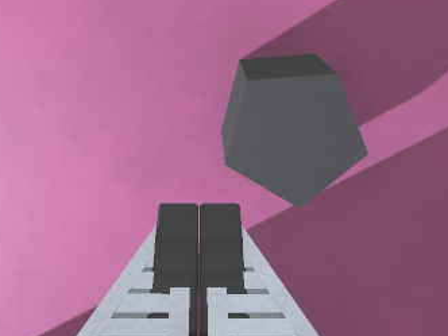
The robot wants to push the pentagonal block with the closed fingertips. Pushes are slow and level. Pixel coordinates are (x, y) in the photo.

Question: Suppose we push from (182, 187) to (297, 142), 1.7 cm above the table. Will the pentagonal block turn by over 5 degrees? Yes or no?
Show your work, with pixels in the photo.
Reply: In the photo, it goes mostly right.
The center of mass is at (287, 120).
The push's line passes below the center of mass.
Pushing right, below the center of mass, turns it counterclockwise.
Answer: Yes
